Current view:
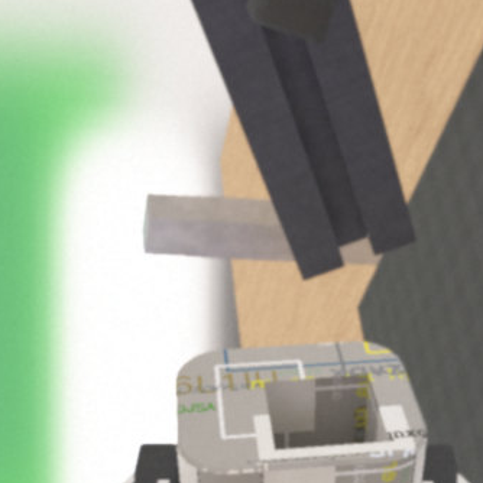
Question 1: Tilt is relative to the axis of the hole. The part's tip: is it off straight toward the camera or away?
Away, by 10°.
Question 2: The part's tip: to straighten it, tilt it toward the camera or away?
Toward, by 10°.
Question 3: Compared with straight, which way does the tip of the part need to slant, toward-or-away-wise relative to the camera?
Toward the camera
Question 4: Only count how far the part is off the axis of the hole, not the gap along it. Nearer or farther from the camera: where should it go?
farther
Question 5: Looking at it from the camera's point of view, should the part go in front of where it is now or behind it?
behind
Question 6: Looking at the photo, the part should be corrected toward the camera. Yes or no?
No
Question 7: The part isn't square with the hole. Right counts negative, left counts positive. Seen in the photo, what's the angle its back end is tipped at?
18°
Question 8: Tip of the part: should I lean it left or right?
Left.
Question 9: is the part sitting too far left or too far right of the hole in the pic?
too far right
